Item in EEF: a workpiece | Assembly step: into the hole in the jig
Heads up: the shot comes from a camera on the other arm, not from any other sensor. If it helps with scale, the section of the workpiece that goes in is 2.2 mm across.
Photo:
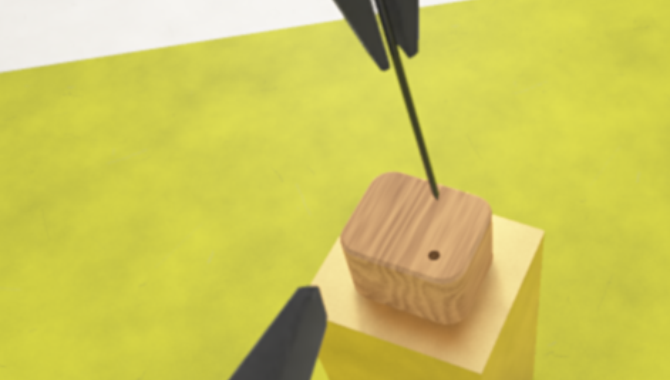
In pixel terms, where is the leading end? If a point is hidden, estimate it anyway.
x=437, y=200

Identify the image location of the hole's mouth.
x=434, y=255

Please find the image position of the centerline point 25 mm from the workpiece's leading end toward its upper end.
x=420, y=142

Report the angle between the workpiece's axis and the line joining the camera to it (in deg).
36.8

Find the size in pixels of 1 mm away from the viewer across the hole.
2.6

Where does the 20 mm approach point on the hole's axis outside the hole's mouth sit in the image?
x=428, y=216

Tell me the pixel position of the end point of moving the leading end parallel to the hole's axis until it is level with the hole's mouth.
x=444, y=256

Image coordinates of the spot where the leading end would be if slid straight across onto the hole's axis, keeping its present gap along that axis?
x=426, y=199

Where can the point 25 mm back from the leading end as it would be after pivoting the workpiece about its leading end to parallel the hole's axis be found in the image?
x=430, y=138

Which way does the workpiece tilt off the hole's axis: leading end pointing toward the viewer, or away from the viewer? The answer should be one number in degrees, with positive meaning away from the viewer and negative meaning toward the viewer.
2.2

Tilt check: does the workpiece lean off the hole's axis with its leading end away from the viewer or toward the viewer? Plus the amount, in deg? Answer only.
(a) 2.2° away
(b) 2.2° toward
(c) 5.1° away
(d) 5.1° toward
a

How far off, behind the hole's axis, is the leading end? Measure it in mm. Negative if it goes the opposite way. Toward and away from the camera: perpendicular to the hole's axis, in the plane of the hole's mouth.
-0.9

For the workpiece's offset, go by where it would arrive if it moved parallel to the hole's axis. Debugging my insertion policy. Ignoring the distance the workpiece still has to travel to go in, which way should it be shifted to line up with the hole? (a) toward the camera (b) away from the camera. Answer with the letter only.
b

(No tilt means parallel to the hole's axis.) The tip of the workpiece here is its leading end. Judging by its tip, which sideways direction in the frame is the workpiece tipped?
Right

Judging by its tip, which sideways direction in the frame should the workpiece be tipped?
Left
